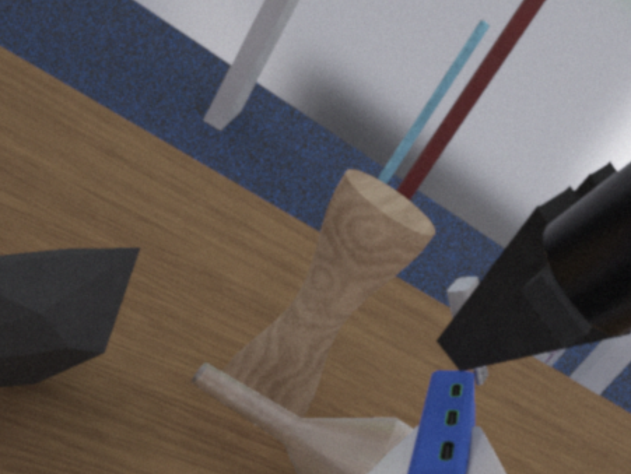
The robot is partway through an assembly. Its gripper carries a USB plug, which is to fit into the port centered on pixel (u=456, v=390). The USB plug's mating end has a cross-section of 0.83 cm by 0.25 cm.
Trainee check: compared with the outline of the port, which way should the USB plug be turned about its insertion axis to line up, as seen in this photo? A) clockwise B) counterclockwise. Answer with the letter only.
B
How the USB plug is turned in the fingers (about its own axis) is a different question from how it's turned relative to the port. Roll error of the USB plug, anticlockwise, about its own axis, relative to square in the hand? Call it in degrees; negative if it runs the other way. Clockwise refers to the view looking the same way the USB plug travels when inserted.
+9
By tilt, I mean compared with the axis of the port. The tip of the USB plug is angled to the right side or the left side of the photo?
It is angled to the right side.
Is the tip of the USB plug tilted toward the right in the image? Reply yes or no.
yes
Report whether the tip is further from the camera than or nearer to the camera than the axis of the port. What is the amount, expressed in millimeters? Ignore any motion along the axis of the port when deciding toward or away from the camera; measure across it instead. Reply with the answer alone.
6.4 mm further
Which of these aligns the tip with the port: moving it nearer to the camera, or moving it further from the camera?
Nearer
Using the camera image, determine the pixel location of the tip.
(482, 379)
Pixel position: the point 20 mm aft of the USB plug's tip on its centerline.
(470, 324)
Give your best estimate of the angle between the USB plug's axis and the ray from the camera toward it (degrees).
63
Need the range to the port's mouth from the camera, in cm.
18.6 cm
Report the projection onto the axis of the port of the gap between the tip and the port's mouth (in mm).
0.5
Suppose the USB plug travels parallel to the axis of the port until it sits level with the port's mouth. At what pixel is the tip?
(482, 380)
